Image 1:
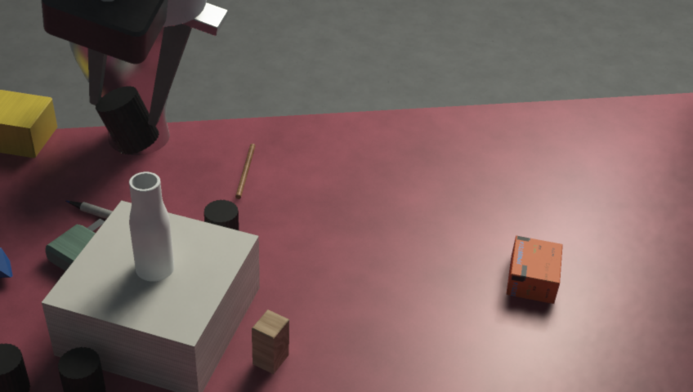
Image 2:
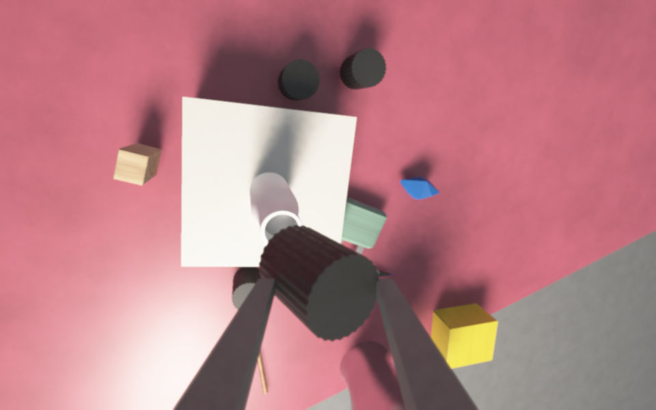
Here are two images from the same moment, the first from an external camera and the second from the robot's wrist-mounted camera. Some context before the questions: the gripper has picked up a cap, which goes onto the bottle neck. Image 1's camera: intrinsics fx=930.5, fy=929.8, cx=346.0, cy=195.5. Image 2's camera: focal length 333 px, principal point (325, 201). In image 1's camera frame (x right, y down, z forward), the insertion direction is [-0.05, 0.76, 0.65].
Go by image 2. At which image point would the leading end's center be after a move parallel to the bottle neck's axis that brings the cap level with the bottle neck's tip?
(282, 230)

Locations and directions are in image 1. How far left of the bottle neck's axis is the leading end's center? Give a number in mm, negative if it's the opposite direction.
0

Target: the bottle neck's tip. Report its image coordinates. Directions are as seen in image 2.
(282, 230)

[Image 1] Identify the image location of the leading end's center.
(139, 141)

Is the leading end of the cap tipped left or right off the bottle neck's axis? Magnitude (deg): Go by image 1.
19° right

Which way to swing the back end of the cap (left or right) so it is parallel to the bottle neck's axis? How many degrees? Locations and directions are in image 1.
19° right

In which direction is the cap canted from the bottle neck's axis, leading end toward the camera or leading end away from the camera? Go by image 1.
toward

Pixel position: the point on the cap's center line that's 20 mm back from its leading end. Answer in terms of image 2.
(323, 282)

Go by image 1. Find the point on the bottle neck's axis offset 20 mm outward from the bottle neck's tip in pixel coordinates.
(141, 156)

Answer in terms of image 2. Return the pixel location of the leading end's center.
(292, 259)

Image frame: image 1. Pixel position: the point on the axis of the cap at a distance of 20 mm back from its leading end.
(124, 114)

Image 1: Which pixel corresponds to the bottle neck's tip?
(144, 181)

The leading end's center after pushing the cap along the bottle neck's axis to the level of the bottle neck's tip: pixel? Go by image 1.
(143, 181)

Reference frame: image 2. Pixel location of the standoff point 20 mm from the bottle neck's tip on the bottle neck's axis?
(287, 247)

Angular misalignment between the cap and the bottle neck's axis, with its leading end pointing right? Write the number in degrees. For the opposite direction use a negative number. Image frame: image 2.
-20
